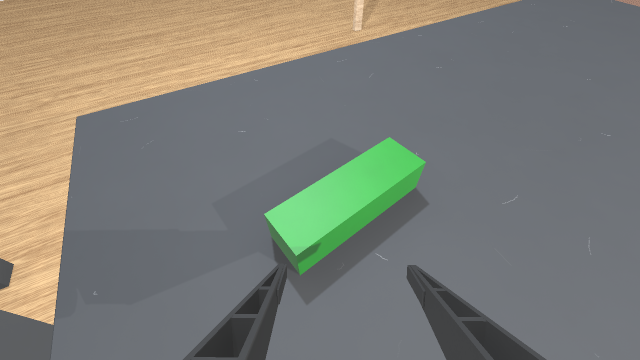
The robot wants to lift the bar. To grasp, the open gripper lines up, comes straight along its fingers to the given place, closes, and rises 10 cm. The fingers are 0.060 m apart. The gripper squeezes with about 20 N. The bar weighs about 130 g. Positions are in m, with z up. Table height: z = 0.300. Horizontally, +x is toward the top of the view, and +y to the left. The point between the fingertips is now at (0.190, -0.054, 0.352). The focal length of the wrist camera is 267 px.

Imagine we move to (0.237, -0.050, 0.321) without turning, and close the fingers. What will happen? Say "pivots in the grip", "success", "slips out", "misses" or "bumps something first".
bumps something first
